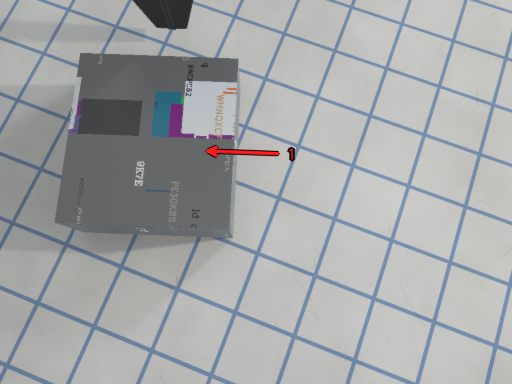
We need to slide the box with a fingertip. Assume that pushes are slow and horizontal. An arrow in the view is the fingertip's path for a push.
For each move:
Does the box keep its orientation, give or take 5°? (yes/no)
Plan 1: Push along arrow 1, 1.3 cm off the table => yes
